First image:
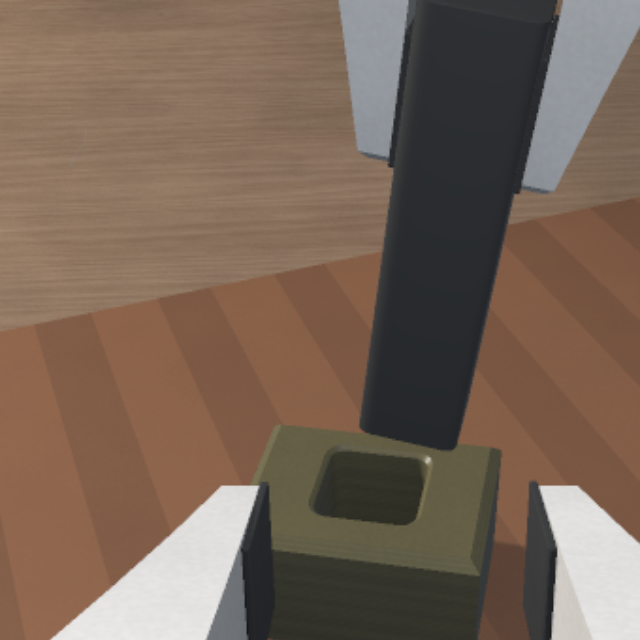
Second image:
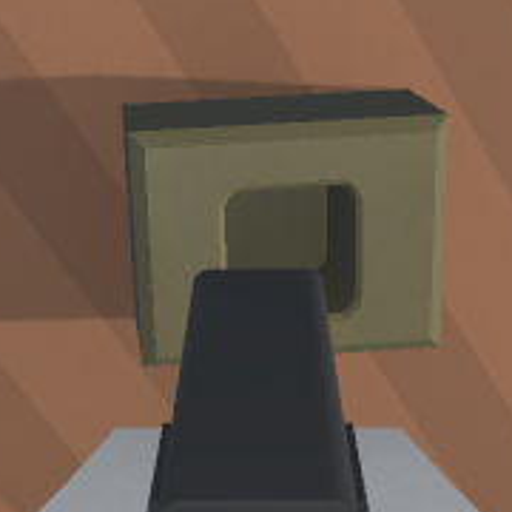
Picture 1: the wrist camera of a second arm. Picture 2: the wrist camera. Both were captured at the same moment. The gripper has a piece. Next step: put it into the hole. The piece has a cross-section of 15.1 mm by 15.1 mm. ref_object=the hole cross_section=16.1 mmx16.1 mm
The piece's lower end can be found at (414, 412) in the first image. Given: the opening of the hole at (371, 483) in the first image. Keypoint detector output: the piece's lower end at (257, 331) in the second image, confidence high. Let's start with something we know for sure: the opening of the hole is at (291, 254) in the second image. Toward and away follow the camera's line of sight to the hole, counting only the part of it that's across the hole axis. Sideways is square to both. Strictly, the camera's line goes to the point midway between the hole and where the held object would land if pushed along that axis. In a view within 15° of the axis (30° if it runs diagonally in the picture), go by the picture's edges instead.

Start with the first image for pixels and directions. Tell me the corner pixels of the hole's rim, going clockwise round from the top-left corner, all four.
(332, 445), (430, 456), (414, 523), (310, 511)

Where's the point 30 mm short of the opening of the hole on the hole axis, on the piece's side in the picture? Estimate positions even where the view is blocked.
(368, 318)

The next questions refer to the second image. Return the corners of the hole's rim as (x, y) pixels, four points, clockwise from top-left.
(224, 193), (357, 185), (356, 313), (228, 322)

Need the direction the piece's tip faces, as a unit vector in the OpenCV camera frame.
[0.03, -0.43, 0.90]

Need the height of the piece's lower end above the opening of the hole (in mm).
10.0 mm

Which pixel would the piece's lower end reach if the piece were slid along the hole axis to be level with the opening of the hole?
(247, 306)

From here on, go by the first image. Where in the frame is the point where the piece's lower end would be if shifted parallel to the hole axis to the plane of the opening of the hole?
(414, 462)

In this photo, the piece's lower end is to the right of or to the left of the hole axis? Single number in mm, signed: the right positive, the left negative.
6.7

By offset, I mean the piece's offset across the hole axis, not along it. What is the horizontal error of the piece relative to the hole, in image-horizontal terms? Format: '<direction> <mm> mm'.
right 6.7 mm

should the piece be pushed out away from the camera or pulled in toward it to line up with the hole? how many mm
pulled in toward the camera, 5.1 mm

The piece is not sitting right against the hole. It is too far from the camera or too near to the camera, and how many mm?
Too far from the camera, by 5.1 mm.

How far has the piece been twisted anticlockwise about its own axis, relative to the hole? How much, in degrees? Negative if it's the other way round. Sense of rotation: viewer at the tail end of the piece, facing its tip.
-1

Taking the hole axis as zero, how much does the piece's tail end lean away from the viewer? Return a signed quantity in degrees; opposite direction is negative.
-1

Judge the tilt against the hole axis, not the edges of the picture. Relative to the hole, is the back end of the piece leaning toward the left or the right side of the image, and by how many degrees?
Toward the right side, 7 degrees

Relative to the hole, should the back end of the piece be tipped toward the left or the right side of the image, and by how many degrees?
Toward the left side, 7 degrees

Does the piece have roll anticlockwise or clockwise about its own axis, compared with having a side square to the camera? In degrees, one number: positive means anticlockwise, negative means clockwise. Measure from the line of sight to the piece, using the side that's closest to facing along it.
-4

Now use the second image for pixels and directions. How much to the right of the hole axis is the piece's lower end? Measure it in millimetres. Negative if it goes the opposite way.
-7.7
